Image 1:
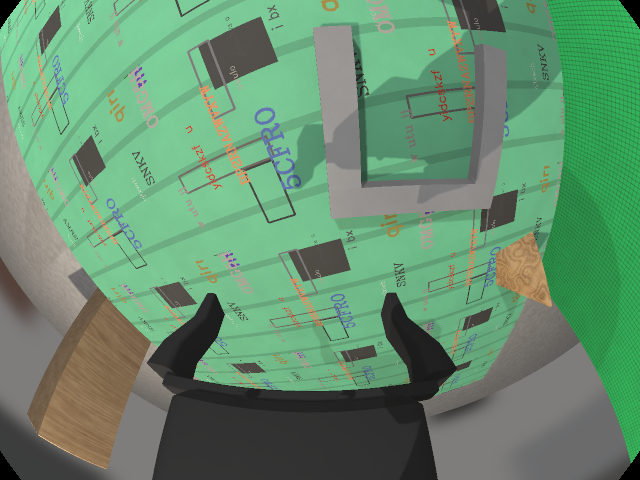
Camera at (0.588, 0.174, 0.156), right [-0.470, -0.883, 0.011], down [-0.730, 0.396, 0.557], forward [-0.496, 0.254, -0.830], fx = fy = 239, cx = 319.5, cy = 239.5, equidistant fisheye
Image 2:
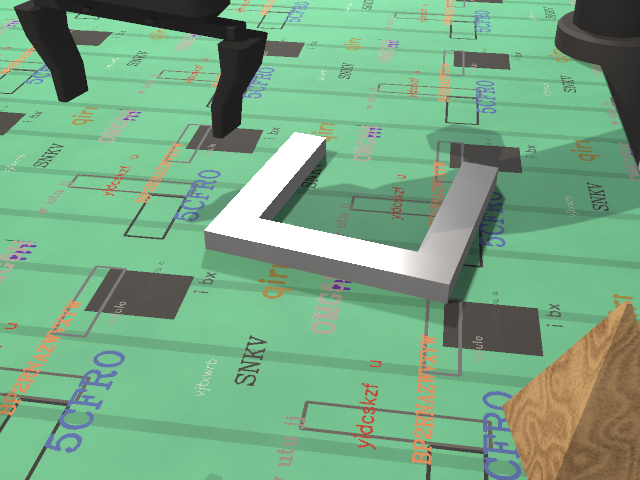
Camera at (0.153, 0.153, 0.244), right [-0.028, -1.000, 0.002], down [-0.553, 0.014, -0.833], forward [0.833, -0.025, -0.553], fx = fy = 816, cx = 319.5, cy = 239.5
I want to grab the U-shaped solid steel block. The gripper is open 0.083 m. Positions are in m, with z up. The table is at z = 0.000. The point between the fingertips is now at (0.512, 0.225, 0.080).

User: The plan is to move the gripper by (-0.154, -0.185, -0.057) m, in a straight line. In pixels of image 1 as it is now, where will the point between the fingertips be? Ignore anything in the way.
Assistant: (525, 276)

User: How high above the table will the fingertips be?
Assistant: 0.022 m

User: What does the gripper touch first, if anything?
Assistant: The pyramid
